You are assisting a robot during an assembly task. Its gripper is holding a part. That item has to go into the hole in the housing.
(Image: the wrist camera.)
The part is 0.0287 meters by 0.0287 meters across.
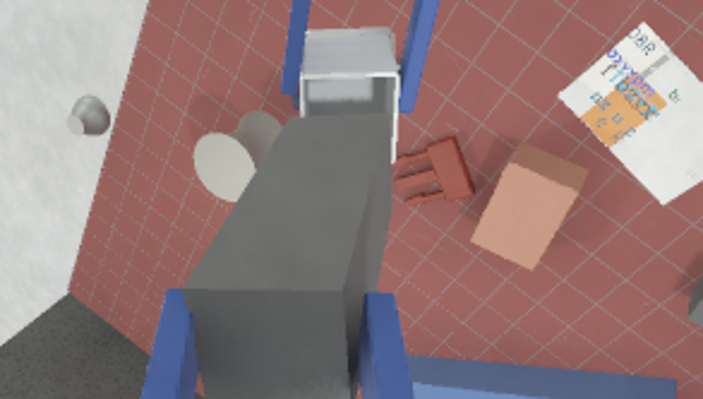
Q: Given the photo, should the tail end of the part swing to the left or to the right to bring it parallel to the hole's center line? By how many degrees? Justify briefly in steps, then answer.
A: Tip at (342, 163)
50 mm back along its center line: (313, 240)
If it were straight, that would be at (345, 253)
The difference has a component of 31.0 px to the left
At about 4.21 px/mm, that's 31.0 / 4.21 = 7.4 mm
Its tail end leans asin(7.4 / 50) = 9° that way, so its tip points to the right
So: Right, 9°

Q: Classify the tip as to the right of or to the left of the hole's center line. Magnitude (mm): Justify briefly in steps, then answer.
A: Tip at (342, 163), hole at (349, 122)
Gap along the axis ≈ 32.7 mm
Pushed straight in, it lands at (340, 120)
Its miss has a component of 8.0 px to the left
Scale that way ≈ 3.03 px/mm
Offset = 8.0 / 3.03 = 2.6 mm
So: Left, 2.6 mm

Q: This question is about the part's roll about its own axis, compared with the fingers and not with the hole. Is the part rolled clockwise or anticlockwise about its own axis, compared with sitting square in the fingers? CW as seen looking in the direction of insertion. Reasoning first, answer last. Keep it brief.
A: Across its tip, its midline runs from (294, 164) to (391, 161)
Square in the fingers, that would run from (294, 158) to (391, 167)
So it's rolled about 7° anticlockwise
So: Anticlockwise

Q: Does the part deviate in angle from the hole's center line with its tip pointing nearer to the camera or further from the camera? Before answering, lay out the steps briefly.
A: Tip at (342, 163)
50 mm back along its center line: (313, 240)
If it were straight, that would be at (345, 253)
The difference has a component of 12.7 px nearer to the camera
At about 3.6 px/mm, that's 12.7 / 3.6 = 3.5 mm
Its tail end leans asin(3.5 / 50) = 4° that way, so its tip points further from the camera
So: Further

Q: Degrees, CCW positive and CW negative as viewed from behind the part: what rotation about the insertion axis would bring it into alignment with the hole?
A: -4°

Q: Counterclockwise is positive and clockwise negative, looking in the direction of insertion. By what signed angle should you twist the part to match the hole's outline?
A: -4°

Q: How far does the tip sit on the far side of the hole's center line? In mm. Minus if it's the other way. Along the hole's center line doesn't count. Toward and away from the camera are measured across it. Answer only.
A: -0.8

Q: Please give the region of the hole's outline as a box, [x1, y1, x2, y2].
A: [303, 76, 395, 164]

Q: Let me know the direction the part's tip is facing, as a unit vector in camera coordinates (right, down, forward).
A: [0.21, -0.54, 0.82]

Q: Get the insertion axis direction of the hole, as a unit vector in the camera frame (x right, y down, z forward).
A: [0.06, -0.60, 0.80]

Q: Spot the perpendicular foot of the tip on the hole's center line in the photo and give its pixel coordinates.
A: (351, 164)
